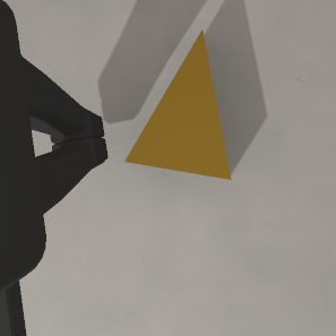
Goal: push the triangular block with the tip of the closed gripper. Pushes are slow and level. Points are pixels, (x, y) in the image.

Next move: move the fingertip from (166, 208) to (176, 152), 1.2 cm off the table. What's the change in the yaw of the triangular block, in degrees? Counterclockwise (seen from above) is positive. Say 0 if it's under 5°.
0
